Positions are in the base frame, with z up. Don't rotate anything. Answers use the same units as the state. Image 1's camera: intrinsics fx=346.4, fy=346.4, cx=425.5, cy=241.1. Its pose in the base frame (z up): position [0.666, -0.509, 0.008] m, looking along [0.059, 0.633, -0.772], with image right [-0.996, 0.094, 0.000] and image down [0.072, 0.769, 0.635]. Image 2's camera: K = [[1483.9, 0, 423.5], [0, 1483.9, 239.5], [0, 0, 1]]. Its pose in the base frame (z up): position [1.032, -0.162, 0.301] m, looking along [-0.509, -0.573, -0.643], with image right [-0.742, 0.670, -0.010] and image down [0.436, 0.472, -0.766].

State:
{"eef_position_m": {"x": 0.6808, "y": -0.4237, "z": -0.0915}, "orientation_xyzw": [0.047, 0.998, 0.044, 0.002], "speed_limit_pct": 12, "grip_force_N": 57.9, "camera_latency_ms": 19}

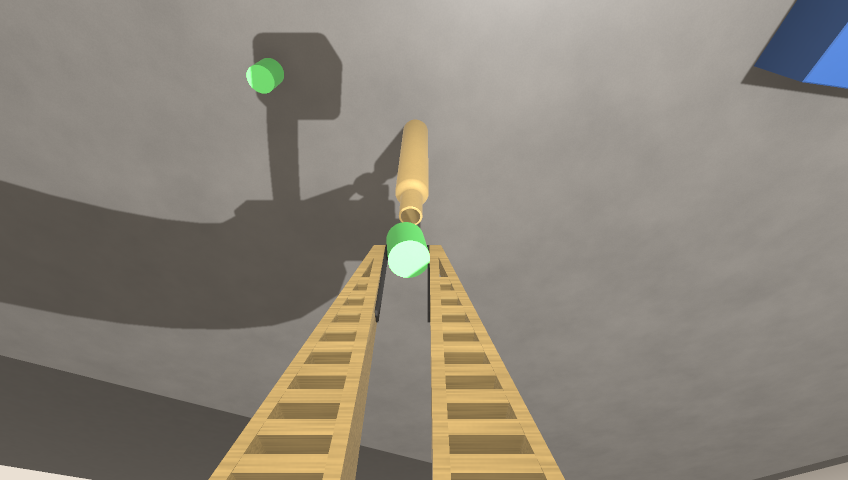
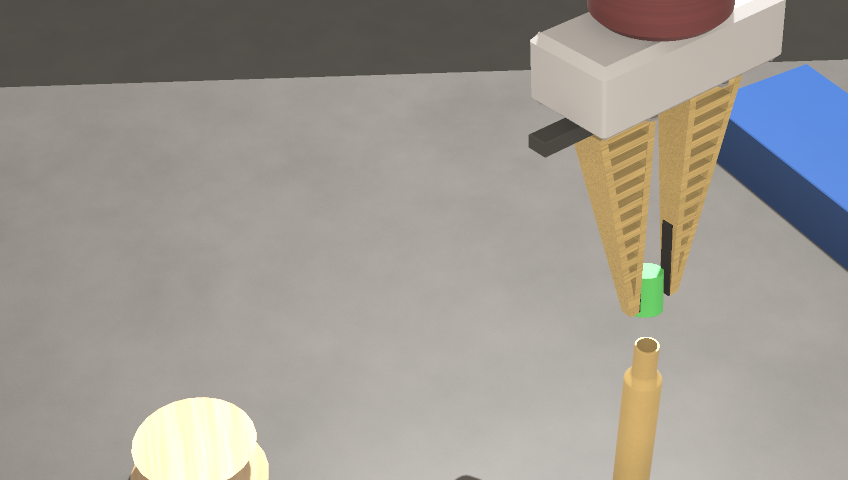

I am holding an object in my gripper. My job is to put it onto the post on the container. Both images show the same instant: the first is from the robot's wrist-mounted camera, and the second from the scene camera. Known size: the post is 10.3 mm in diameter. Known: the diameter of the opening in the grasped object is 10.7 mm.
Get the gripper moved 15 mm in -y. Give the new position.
{"x": 0.6808, "y": -0.4387, "z": -0.0915}
